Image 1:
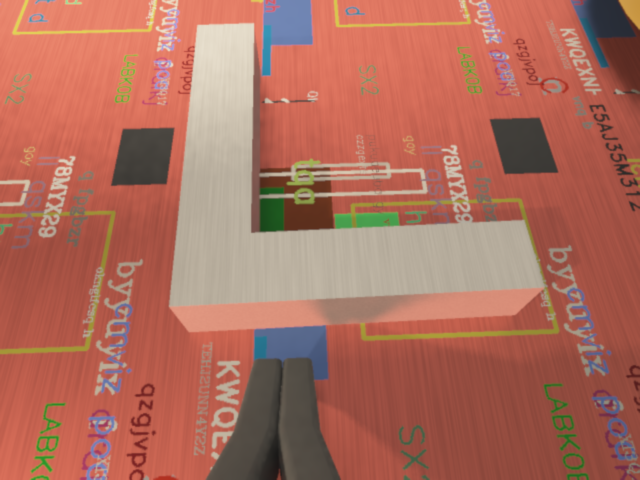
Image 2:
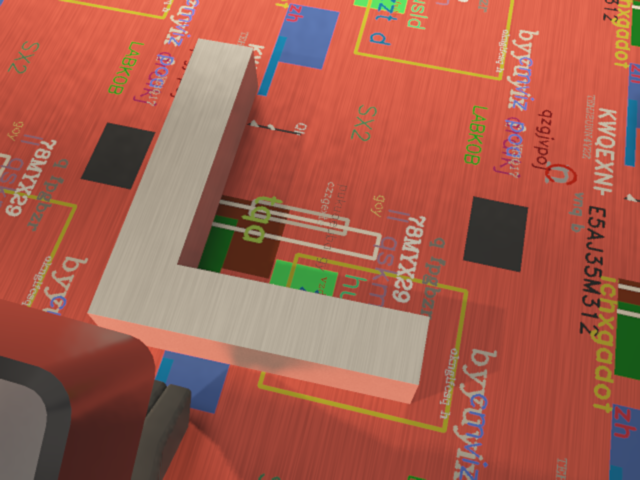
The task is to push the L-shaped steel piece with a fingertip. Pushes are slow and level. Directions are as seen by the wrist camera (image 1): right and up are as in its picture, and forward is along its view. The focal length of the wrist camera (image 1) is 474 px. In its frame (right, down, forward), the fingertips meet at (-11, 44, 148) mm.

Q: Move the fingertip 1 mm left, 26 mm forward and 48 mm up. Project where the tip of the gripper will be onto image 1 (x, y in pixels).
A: (287, 230)

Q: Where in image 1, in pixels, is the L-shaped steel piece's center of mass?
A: (287, 205)

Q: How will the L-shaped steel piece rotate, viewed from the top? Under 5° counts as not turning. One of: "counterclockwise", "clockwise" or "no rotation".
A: no rotation
